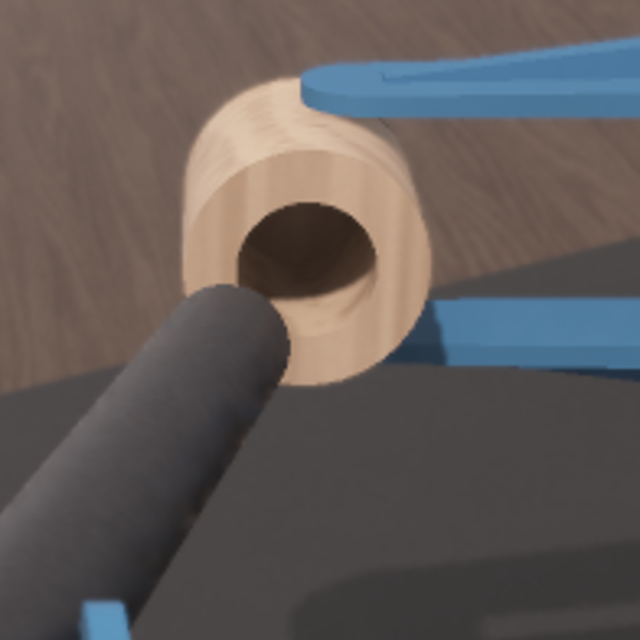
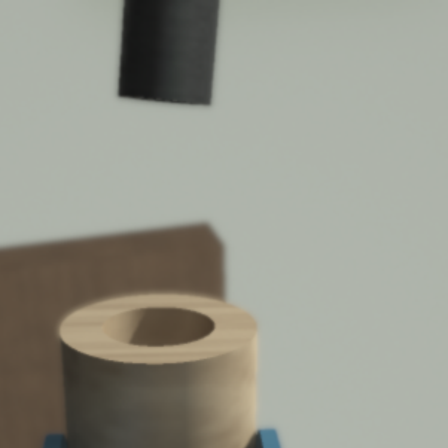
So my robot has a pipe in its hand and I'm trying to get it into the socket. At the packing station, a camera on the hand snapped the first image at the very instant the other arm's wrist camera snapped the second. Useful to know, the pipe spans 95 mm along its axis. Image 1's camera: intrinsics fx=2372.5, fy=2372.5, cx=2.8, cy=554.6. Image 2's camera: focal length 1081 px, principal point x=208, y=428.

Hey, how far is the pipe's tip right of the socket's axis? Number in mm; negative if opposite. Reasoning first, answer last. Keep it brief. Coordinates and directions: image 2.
Tip at x=164, y=101, socket at x=158, y=325
Gap along the axis ≈ 24.6 mm
Pushed straight in, it lands at x=168, y=303
Its miss has a component of 10.0 px right
Scale that way ≈ 8.19 px/mm
Offset = 10.0 / 8.19 = 1.2 mm
Answer: 1.2
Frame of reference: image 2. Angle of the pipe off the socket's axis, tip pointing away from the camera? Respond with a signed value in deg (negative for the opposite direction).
-11
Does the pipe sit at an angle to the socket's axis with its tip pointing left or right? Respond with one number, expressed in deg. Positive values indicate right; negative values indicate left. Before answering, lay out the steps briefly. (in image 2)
Tip at x=164, y=101
10 mm back along its center line: x=171, y=9
If it were straight, that would be at x=162, y=8
The difference has a component of 8.7 px right
At about 8.9 px/mm, that's 8.7 / 8.9 = 1.0 mm
Its rear end leans asin(1.0 / 10) = 6° that way, so its tip points left
Answer: -6
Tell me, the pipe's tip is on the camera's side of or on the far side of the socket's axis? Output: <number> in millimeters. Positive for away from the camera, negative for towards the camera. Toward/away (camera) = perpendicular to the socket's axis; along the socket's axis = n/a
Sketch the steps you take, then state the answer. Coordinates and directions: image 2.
Image 2: tip at x=164, y=101, socket at x=158, y=325
Image 1: tip at x=226, y=346, socket at x=306, y=270
Let g be the gap along the axis, d the offset away from image 2's camera, and s the offset to the right in image 2
s ≈ 1.2 mm
In image 2 it looks 25.8 mm out along the axis: 0.94 g + 0.35 d = 25.8
In image 1 it looks -7.6 mm across the axis (right is positive): -0.99 d + 0.17 s = -7.6
Solving: g = 24.5 mm, d = 7.9 mm
Answer: 7.9
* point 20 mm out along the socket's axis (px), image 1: x=316, y=342
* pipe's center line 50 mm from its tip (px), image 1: x=94, y=530
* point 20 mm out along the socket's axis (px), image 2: x=154, y=155
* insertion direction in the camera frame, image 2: [0.00, 0.90, 0.44]
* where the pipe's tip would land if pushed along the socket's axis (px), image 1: x=223, y=256
